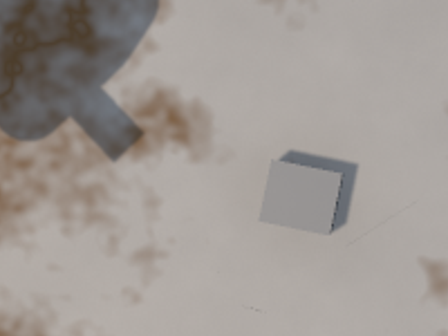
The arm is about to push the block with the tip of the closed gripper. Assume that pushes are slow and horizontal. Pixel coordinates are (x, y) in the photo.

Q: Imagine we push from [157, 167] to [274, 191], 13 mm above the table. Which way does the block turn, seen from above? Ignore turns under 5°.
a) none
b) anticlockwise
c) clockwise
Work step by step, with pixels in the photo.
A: In the photo, it goes mostly right.
The center of mass is at [302, 197].
The push's line passes through the center of mass.
Pushing right, through the center of mass, slides it with almost no turn.
Answer: a
